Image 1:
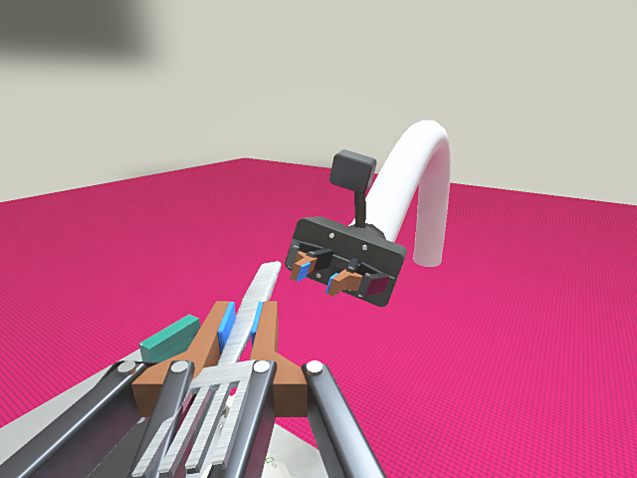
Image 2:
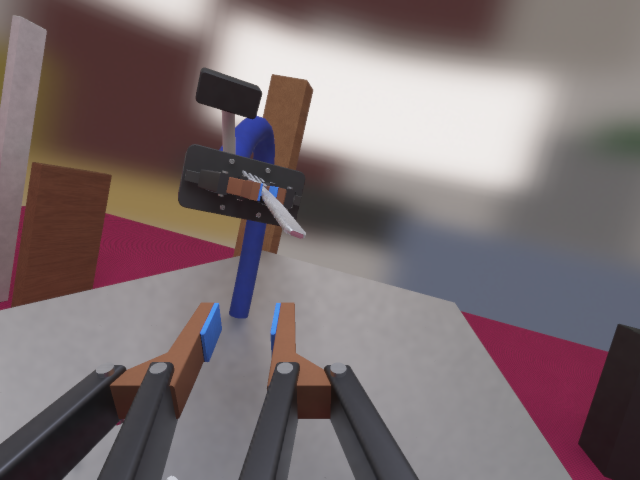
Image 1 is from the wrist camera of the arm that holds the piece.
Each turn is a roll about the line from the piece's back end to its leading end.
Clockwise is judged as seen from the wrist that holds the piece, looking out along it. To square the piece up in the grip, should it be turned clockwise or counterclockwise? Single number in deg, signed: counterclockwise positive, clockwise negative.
-10

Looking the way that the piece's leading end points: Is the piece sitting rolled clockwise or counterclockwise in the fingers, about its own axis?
Counterclockwise

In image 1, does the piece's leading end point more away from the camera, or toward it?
Away

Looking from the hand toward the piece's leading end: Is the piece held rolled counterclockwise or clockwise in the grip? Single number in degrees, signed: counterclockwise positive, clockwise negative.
10
